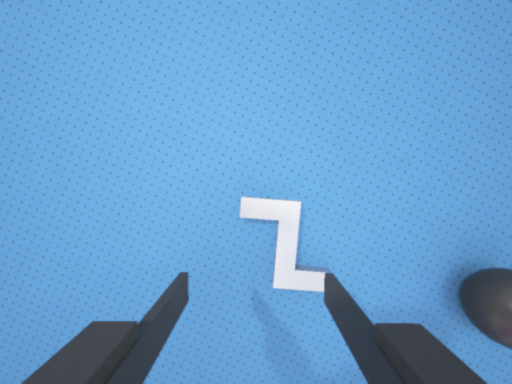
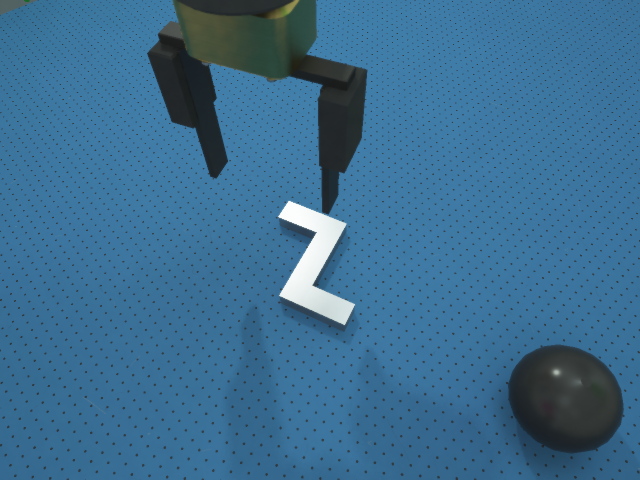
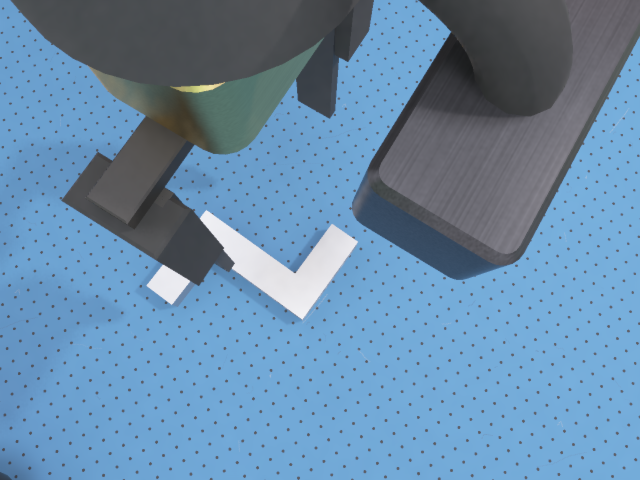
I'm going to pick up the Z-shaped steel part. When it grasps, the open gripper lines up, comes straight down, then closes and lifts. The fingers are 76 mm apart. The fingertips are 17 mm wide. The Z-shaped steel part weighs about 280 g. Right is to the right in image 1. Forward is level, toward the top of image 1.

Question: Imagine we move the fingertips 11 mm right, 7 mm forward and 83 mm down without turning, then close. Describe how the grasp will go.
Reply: It's held firmly, and lifts cleanly.

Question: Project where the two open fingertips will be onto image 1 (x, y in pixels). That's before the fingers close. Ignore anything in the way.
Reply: (227, 235) and (307, 236)
